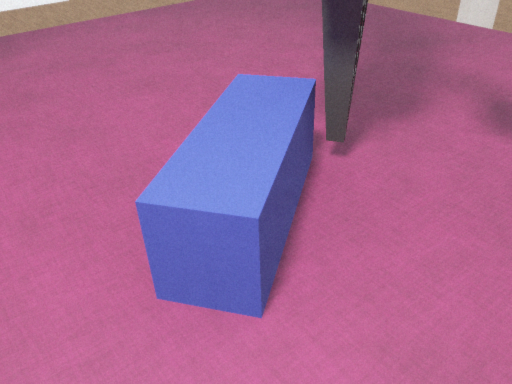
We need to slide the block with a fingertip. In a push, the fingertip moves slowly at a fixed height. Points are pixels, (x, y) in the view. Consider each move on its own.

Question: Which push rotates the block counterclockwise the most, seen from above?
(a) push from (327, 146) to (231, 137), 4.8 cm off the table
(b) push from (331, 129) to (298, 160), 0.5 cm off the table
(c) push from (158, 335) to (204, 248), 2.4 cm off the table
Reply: (a)

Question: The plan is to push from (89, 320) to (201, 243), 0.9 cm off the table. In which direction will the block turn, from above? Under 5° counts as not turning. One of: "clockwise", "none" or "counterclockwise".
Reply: counterclockwise

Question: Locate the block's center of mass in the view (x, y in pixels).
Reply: (247, 173)
